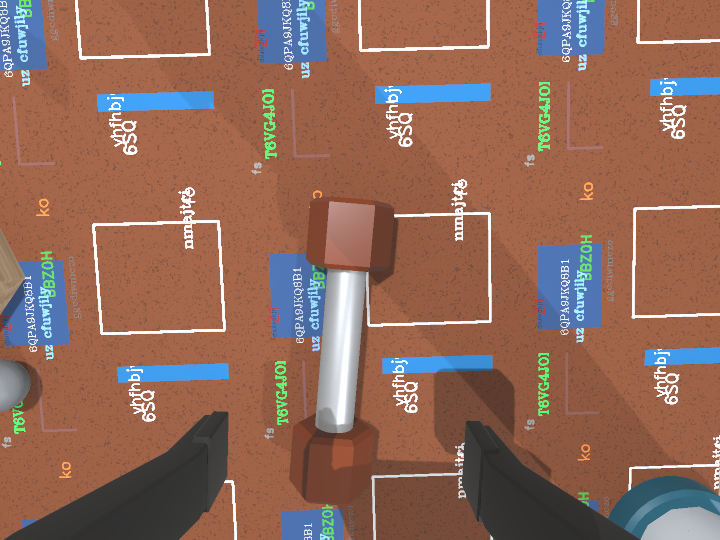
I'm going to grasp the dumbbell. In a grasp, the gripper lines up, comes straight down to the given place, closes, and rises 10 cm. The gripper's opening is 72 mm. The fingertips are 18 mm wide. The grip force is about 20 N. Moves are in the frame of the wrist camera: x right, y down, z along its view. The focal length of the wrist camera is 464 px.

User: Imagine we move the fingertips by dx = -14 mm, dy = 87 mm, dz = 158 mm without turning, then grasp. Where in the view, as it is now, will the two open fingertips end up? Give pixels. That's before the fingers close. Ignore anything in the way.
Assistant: [275, 487] and [386, 491]

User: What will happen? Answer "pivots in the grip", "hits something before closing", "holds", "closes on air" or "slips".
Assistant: pivots in the grip

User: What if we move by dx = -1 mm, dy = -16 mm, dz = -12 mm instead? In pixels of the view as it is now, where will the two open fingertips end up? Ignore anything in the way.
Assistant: [210, 403] and [467, 413]

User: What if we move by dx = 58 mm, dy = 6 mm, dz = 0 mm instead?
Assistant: [419, 463] and [653, 472]

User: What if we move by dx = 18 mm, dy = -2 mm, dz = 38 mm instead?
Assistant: [302, 401] and [486, 408]

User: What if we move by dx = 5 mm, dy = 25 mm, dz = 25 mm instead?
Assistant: [263, 488] and [462, 495]
